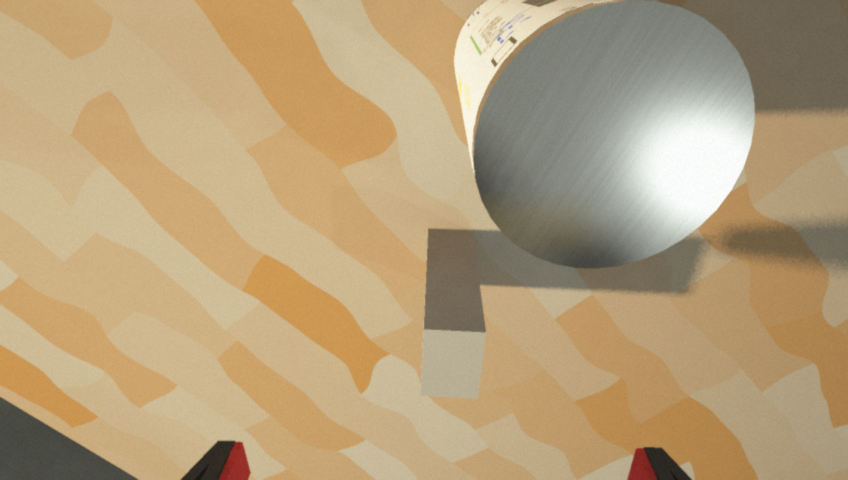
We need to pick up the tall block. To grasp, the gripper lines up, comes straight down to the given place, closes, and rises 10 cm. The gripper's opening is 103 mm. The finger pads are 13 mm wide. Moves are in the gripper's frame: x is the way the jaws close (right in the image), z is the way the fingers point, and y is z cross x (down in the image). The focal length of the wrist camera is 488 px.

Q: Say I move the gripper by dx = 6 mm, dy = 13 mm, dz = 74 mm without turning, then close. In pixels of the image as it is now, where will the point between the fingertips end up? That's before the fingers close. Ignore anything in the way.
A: [451, 327]

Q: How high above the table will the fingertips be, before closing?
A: 65 mm

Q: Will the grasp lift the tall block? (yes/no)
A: yes

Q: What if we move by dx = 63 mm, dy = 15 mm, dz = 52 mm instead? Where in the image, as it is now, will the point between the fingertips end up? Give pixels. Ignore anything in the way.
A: [607, 368]

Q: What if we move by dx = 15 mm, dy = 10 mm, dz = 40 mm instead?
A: [479, 381]

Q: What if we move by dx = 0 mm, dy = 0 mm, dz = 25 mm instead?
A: [437, 391]

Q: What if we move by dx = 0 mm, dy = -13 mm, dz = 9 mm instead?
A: [437, 400]
